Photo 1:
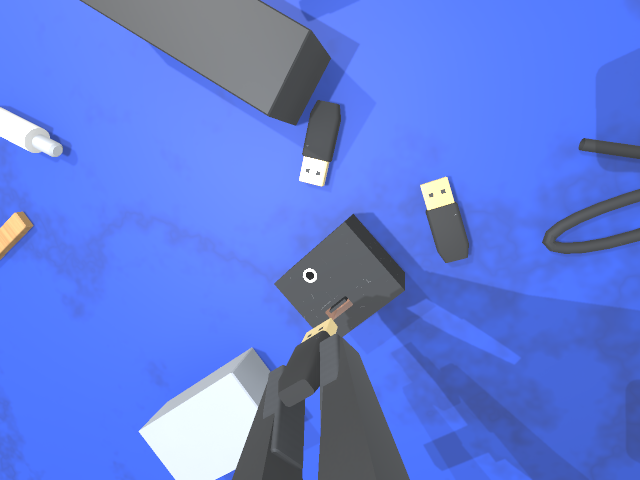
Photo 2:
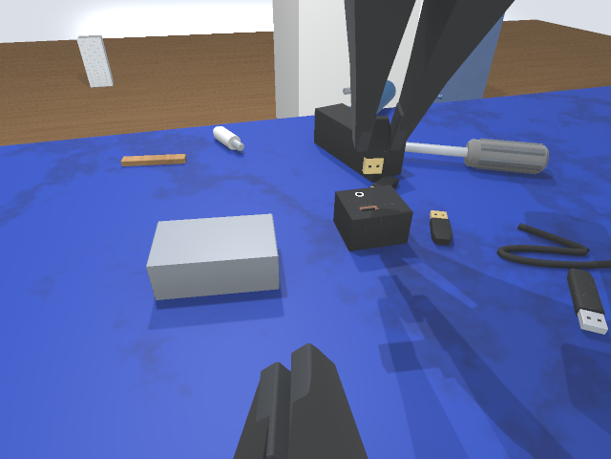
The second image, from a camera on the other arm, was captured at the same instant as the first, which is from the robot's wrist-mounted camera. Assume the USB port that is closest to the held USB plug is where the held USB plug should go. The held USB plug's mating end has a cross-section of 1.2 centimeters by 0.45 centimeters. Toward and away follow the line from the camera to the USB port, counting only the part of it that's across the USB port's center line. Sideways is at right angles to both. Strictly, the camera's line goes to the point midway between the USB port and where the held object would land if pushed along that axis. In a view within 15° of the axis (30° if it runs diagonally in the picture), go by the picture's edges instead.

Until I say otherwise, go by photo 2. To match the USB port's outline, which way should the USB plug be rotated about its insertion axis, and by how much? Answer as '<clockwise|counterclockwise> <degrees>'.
counterclockwise 6

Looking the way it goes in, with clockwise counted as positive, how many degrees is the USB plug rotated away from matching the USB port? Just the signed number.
+6

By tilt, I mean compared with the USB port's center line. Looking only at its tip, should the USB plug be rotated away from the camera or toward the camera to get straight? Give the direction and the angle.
Toward the camera, 2°

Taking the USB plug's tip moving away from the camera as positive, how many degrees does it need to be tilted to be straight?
-2°

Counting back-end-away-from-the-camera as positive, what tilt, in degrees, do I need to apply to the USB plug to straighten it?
2 degrees

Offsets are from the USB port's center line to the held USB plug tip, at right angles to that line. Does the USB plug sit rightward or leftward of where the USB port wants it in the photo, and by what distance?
Leftward, 1 mm

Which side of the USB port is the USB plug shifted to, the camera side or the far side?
The far side, 2 mm.

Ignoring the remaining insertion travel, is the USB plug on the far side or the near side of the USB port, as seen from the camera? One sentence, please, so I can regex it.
It is on the far side.

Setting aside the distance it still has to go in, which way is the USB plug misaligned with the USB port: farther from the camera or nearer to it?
Farther
